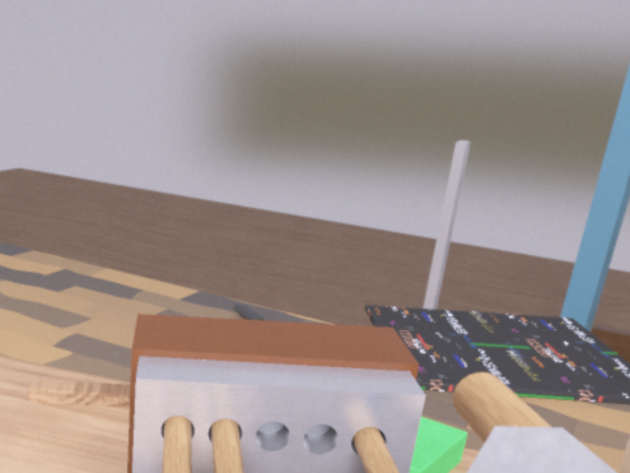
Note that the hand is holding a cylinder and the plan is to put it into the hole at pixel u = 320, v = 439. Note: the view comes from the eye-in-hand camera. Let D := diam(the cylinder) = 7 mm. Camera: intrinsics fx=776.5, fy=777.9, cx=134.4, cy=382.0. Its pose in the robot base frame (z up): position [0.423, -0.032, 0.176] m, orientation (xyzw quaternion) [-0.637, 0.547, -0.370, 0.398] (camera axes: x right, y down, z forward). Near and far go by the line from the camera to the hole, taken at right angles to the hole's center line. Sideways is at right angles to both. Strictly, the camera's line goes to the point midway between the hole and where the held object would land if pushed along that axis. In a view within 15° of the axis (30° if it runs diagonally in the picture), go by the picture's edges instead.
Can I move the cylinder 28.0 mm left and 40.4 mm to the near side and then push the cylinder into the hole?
Not yet. That move goes the wrong way. Tilt the cylinder's tail end 3° to the far side, pivoting on its tip. Shift the cylinder 28.0 mm left and 40.4 mm to the far side. Then slide it straight in.
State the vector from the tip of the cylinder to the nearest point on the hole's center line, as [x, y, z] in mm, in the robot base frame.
[-0.2, 2.8, -49.1]
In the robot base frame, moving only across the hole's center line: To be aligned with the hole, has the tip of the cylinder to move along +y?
Yes
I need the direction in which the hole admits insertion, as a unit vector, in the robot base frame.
[1.00, 0.07, 0.00]
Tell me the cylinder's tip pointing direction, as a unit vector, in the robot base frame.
[1.00, 0.07, -0.06]
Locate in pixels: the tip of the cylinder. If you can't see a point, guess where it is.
(478, 396)
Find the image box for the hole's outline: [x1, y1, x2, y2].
[303, 424, 338, 454]
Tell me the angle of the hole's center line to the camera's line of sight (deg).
30°
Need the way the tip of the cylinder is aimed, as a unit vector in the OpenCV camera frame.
[0.06, -0.35, 0.94]
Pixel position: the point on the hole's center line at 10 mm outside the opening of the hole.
(327, 458)
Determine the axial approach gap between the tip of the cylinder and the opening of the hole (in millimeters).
78.4 mm
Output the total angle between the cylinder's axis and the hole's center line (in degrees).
4°
